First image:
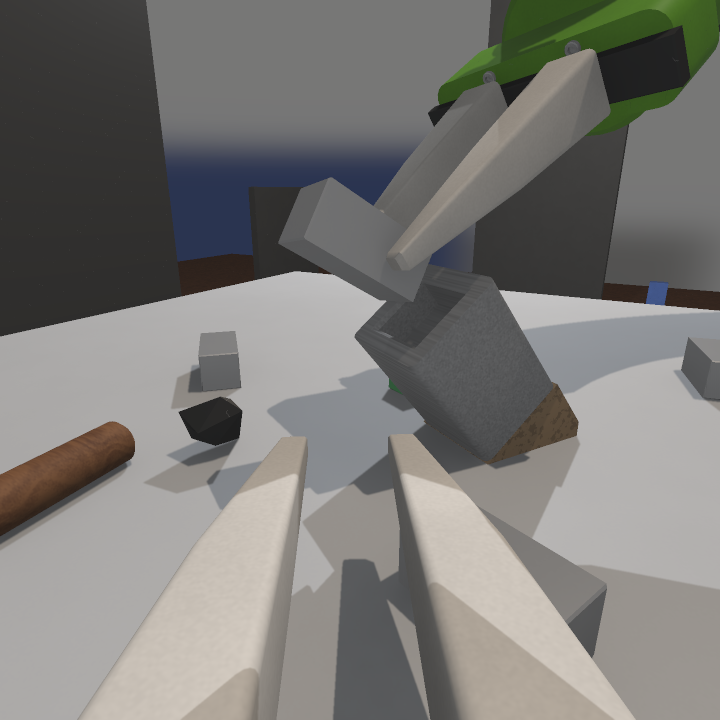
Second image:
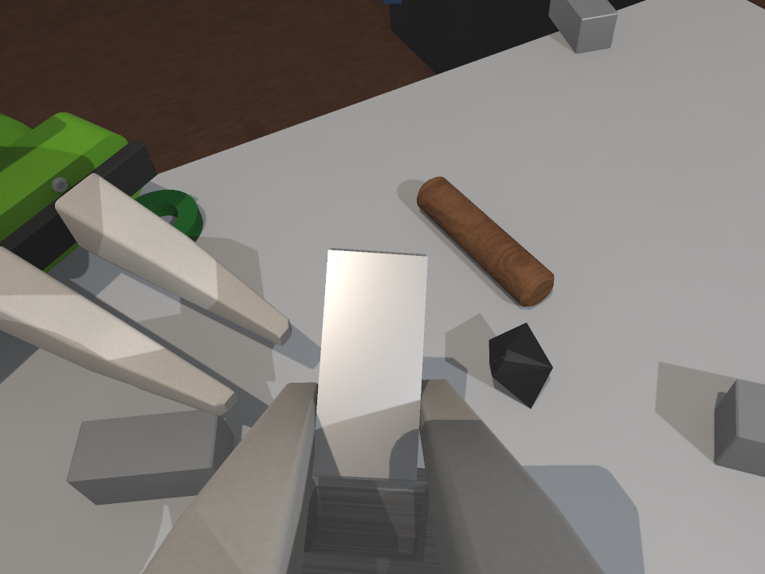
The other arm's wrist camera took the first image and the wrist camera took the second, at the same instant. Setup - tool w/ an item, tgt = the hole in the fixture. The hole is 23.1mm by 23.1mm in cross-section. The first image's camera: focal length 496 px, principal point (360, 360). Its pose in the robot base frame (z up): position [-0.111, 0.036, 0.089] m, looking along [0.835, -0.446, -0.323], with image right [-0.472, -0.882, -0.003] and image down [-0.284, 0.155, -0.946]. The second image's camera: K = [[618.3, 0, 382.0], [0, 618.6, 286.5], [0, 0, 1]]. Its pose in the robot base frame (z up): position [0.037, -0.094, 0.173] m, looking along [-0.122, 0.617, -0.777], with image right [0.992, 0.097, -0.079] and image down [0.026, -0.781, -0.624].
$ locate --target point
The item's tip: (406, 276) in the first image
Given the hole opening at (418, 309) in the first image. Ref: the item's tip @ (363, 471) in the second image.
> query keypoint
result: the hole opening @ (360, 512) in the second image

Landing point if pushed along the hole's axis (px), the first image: (424, 300)
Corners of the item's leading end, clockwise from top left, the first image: (400, 253), (433, 250), (413, 301), (382, 299)
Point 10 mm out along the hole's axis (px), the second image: (359, 465)
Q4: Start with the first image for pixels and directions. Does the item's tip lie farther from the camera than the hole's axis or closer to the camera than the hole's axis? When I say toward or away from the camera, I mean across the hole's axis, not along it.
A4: Farther
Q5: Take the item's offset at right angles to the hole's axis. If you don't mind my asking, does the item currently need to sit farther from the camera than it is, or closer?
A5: closer
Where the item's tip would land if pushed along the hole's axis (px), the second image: (364, 525)
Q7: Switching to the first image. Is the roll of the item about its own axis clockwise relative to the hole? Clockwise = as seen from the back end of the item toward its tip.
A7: No
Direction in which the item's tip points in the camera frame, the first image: [0.77, 0.35, 0.53]
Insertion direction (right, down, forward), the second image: [0.00, 0.98, 0.21]
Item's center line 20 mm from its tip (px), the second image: (370, 362)
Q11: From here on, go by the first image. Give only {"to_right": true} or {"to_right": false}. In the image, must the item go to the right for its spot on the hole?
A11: {"to_right": false}
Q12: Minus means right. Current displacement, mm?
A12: -3.2 mm
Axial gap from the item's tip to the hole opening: 11.1 mm
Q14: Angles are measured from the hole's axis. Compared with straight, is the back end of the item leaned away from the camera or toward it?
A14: Toward the camera
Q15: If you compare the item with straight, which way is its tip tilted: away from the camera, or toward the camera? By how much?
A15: Away from the camera, 7 degrees
